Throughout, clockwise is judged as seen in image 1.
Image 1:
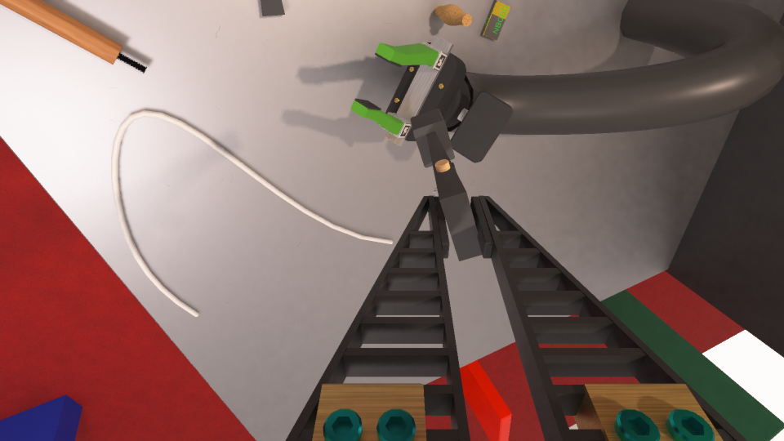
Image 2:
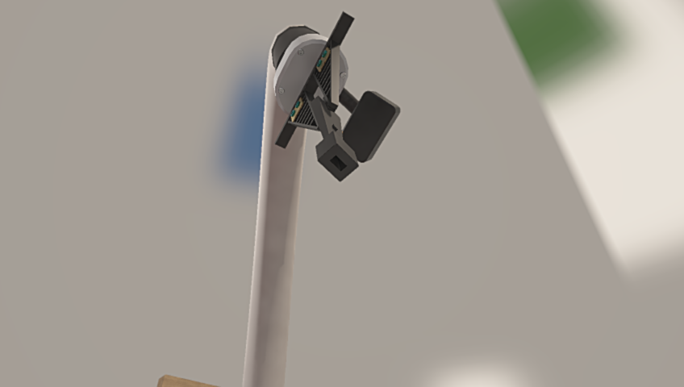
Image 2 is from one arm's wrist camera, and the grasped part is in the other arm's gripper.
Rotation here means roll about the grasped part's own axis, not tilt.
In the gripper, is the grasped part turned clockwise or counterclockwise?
Counterclockwise
